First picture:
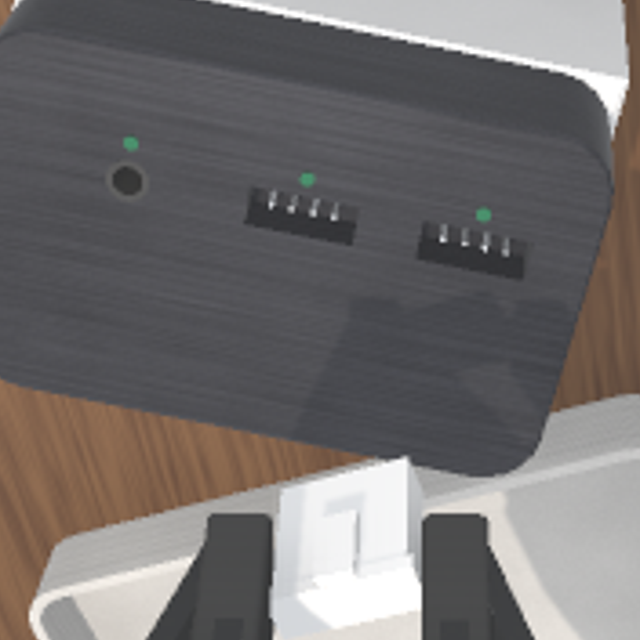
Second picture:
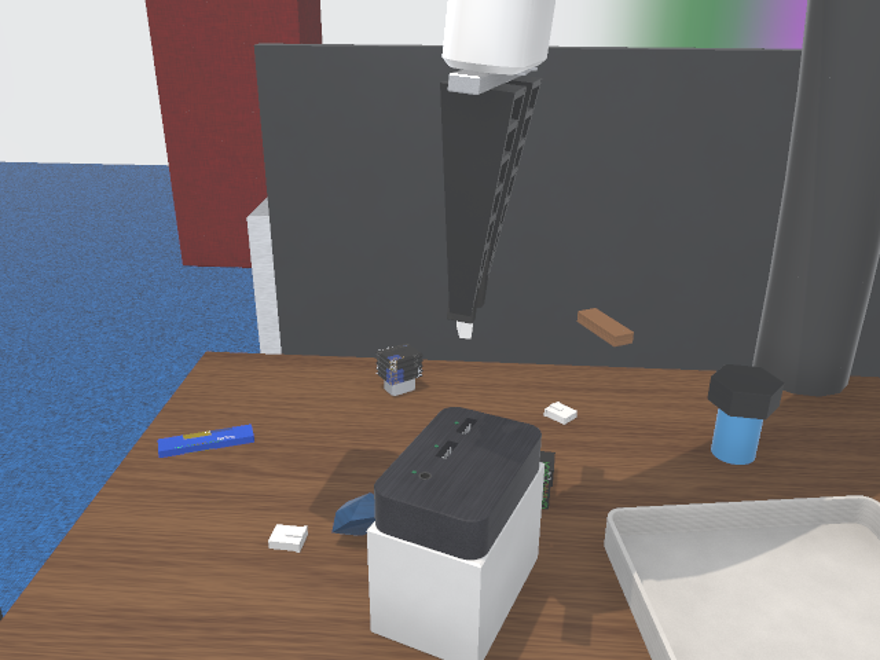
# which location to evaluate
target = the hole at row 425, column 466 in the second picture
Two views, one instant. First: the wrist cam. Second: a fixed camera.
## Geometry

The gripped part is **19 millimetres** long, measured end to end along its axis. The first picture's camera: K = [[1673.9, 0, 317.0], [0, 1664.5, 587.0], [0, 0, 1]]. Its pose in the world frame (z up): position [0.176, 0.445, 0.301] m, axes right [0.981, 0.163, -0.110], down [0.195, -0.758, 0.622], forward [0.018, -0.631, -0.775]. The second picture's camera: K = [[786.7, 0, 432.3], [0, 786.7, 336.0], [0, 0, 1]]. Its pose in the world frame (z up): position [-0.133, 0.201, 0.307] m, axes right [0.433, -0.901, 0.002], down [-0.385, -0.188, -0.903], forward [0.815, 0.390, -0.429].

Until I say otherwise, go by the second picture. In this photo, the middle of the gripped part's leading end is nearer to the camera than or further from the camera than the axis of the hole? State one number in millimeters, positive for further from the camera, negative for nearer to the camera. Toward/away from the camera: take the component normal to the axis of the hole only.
-11
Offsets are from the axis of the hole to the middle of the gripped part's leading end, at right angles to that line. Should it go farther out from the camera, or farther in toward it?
Farther out from the camera, 11 mm.
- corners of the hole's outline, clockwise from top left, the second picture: (467, 417), (477, 420), (466, 434), (455, 431)
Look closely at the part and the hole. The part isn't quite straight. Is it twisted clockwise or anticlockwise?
anticlockwise
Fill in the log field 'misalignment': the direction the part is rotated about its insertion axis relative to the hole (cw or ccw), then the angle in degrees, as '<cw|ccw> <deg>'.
ccw 30
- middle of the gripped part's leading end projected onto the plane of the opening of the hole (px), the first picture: (391, 247)
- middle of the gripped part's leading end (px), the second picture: (463, 332)
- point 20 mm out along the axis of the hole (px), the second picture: (467, 392)
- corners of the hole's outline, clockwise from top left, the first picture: (424, 220), (534, 243), (523, 281), (415, 259)
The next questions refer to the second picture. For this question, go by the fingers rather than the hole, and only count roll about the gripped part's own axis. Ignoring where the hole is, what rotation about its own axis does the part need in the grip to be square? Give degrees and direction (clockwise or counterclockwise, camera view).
19° clockwise
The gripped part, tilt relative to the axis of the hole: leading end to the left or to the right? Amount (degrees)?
left, 6°
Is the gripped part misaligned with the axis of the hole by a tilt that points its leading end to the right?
no
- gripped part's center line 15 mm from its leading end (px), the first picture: (347, 580)
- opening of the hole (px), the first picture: (474, 251)
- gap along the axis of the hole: 59 mm
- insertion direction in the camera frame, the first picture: [0.11, -0.62, 0.78]
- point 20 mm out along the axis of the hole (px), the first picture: (468, 322)
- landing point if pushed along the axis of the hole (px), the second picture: (461, 437)
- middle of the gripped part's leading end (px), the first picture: (352, 489)
